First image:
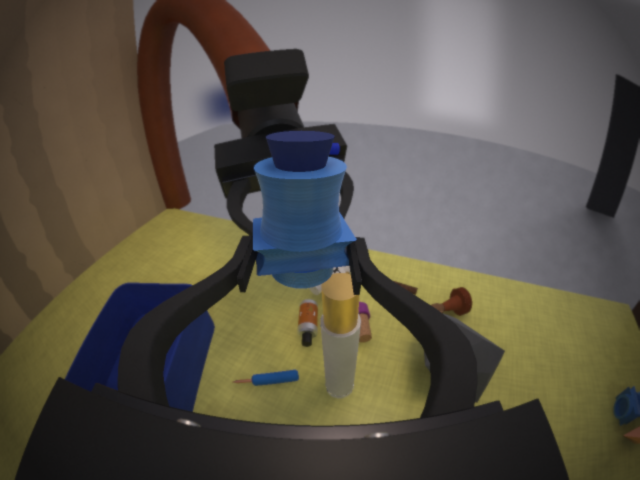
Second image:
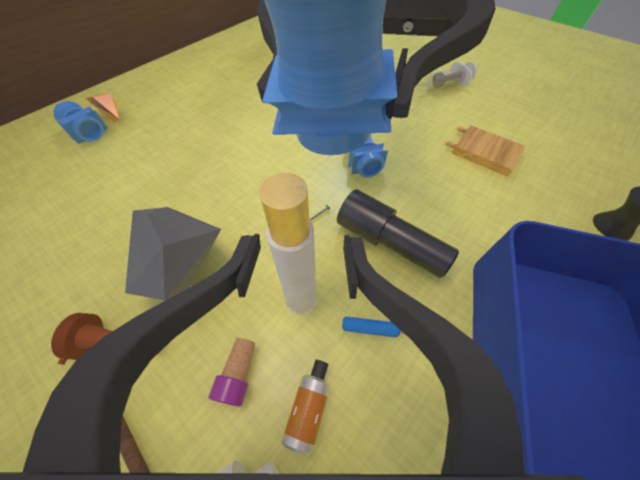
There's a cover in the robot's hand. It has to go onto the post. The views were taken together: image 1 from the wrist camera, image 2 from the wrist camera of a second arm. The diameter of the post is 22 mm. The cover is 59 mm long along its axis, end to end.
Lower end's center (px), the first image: [301, 267]
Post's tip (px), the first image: [340, 285]
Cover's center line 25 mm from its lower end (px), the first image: [300, 219]
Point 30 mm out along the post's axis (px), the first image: [340, 242]
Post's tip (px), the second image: [283, 190]
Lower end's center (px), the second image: [333, 128]
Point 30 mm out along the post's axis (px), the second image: [274, 133]
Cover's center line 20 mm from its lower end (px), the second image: [330, 76]
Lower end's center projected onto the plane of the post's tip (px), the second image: [331, 178]
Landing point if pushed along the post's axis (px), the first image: [306, 305]

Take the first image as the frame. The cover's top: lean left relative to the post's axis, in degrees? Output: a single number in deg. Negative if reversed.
-4.2

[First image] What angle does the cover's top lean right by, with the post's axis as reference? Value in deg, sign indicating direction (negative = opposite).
+4.2

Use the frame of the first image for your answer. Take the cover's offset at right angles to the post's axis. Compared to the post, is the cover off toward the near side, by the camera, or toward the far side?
Toward the near side, 12.9 mm.

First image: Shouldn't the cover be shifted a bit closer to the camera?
No

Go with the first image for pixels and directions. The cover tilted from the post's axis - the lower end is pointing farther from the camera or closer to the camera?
Closer

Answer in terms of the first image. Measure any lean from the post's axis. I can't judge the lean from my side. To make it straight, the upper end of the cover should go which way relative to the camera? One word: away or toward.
toward

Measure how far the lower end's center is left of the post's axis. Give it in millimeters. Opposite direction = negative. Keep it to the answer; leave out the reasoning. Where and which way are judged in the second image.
-22.2
